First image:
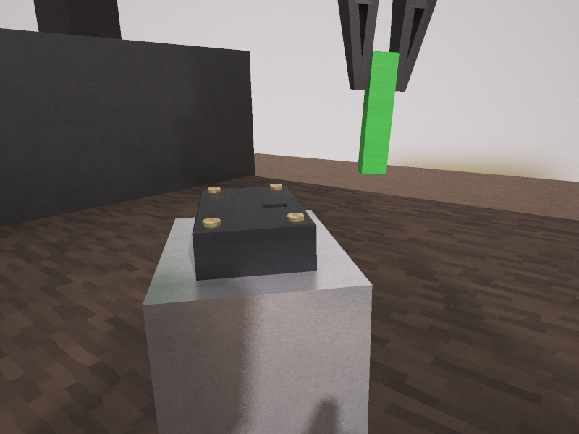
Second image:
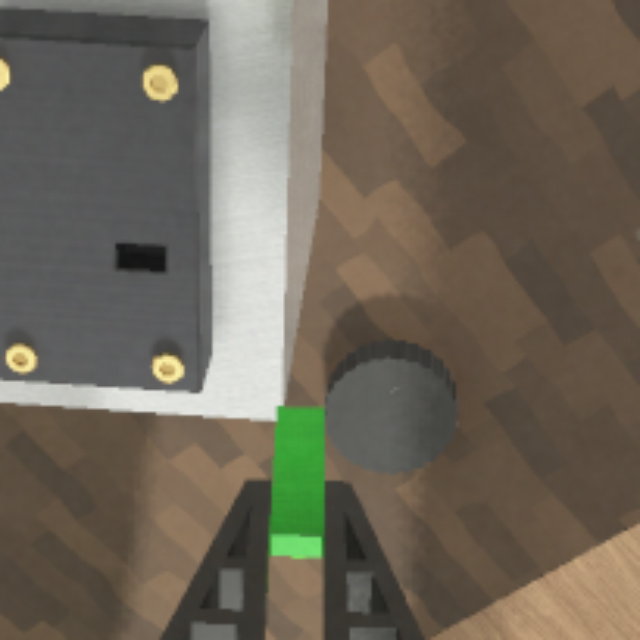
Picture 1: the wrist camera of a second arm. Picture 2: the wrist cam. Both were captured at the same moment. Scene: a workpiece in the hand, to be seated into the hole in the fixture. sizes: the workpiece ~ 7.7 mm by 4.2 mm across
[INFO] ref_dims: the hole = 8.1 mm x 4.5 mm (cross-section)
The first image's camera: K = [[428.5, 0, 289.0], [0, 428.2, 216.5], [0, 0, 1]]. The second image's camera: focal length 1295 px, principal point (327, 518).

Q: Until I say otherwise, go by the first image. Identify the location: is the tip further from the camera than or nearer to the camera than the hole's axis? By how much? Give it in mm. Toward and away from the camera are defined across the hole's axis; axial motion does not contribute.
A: Nearer, 13.6 mm
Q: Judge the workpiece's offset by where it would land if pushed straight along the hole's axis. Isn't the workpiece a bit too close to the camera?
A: Yes
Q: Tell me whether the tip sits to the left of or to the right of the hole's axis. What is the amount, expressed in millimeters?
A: Right, 31.7 mm
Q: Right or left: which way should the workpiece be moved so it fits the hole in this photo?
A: left
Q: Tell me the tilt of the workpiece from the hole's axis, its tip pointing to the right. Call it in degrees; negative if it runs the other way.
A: -3.8
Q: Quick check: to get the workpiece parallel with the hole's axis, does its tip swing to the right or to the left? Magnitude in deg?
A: Right, 3.8 degrees
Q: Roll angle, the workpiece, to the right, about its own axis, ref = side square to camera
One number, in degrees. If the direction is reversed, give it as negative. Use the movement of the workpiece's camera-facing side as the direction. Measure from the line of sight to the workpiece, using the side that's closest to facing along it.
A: 20.7
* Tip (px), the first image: (371, 173)
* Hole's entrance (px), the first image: (274, 205)
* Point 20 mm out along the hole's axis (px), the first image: (272, 148)
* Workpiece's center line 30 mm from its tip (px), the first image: (381, 70)
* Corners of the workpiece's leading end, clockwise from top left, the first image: (357, 171), (381, 172), (386, 174), (361, 174)
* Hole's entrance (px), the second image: (140, 258)
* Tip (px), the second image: (300, 417)
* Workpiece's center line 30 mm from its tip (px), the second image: (297, 526)
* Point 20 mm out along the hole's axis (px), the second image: (117, 311)
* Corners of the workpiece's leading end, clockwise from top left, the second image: (276, 405), (324, 406), (323, 428), (276, 427)
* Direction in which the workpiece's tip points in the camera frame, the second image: [0.00, -0.59, 0.81]
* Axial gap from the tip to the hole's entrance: 13.4 mm
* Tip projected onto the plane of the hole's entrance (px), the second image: (305, 378)
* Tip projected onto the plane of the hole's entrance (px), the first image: (370, 215)
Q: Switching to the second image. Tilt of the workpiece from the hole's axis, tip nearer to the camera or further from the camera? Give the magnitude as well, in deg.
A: Nearer, 0.8 degrees
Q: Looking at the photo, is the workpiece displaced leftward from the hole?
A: No
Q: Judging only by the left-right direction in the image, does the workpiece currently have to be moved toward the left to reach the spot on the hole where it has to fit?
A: Yes
